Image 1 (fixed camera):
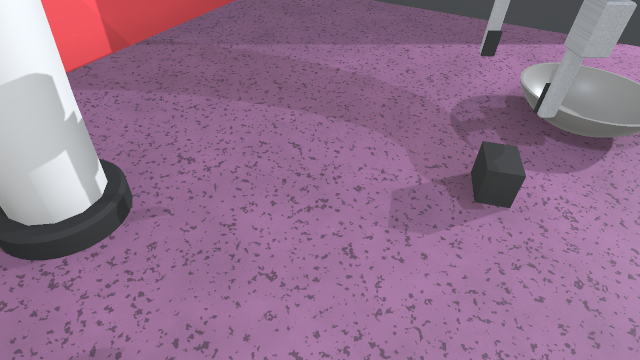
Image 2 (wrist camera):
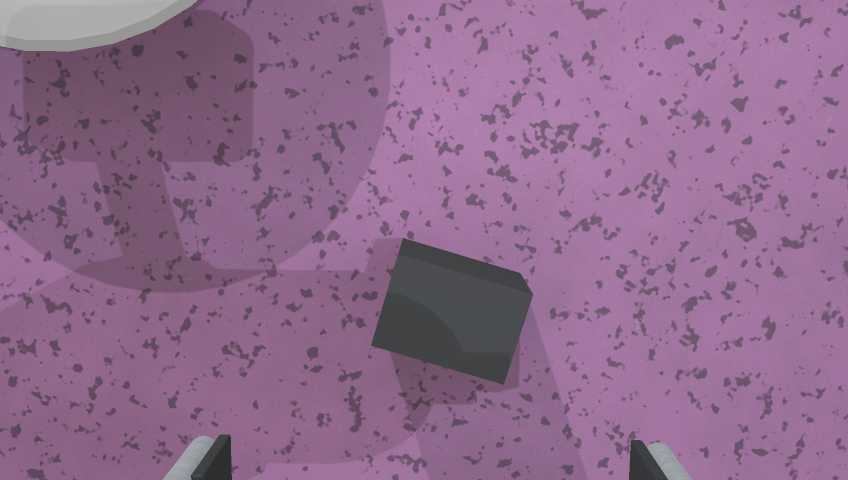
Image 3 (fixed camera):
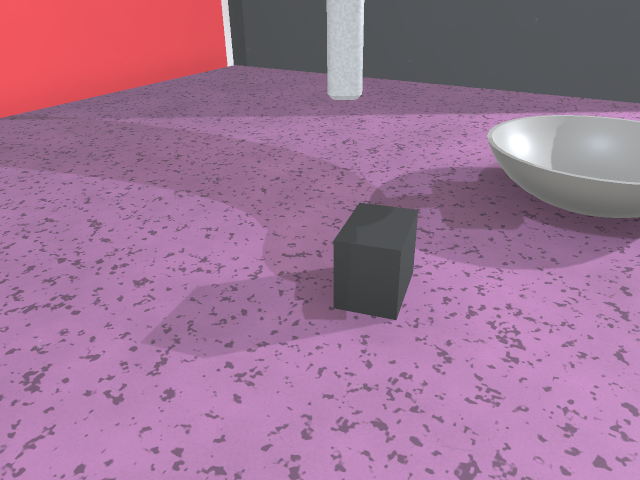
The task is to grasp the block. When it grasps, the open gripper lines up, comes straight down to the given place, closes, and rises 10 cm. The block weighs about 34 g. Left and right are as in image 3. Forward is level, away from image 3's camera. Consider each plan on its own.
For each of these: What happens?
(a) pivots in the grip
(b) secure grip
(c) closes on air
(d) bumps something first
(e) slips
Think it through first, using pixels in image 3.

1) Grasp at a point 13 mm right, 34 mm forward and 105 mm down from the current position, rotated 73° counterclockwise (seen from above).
Open fingertips: (294, 248) and (442, 273)
Their height above the table: -8 mm
Way in: a finger hits the table at (448, 256).
Answer: d

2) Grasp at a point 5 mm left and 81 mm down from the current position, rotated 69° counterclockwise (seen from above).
Open fingertips: (255, 237) and (421, 271)
Their height above the table: 16 mm
Way in: clear.
The fingers overlap it by 18 mm from their tips.
Width at the pads: 27 mm
Once gripped, the pads press on it head-on.
Weight: about 34 g
Center of mass: (376, 258), 2 mm horizontally from the middle of where it's gripped
The pads can hold that.
Answer: b

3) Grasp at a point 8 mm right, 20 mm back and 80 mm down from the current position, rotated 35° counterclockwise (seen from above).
Open fingertips: (315, 236) and (434, 325)
Their height above the table: 17 mm
Way in: clear.
The fingers overlap it by 17 mm from their tips.
They meet a corner or a slope.
That's too steep for friction to hold.
Answer: e

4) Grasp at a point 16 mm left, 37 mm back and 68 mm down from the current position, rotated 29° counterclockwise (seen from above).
Open fingertips: (269, 230) and (361, 334)
Their height above the table: 28 mm
Way in: clear.
Between the pads: nothing. They close 11 mm to the side of it.
Answer: c

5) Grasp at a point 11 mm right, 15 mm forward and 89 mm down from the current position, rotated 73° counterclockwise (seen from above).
Open fingertips: (287, 240) and (449, 267)
Their height above the table: 7 mm
Way in: clear.
The fingers overlap it by 27 mm from their tips.
Width at the pads: 28 mm
Once gripped, the pads press on it about 5° from head-on.
Weight: about 34 g
Center of mass: (376, 258), 19 mm horizontally from the middle of where it's gripped
The pads can hold that.
Answer: b
